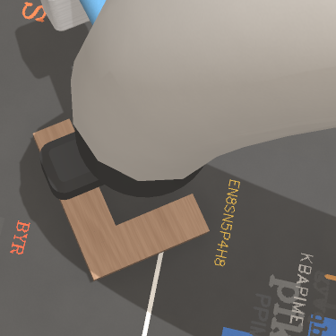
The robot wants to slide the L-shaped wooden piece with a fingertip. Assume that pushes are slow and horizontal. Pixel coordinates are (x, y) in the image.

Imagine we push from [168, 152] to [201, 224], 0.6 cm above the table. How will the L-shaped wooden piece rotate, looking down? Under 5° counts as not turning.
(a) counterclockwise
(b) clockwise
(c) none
b
